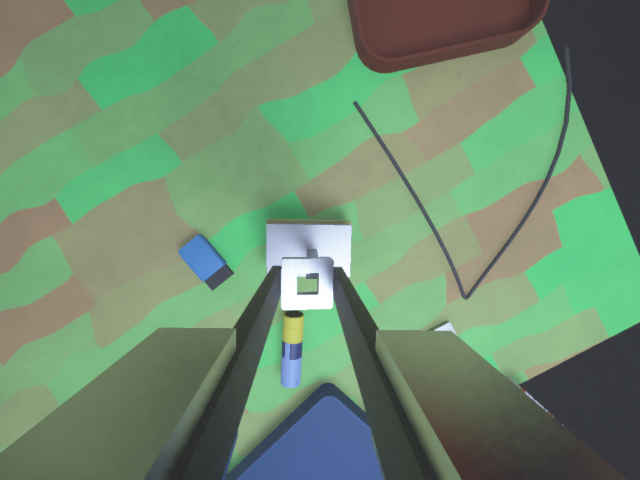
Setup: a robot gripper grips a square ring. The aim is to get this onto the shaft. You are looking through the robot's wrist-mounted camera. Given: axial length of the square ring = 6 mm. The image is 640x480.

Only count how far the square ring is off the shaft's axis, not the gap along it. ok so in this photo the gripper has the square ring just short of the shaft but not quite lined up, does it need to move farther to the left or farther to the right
farther to the right
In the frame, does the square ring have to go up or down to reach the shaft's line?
It has to go up in the frame.
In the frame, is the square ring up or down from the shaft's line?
It's down from the line in the frame.
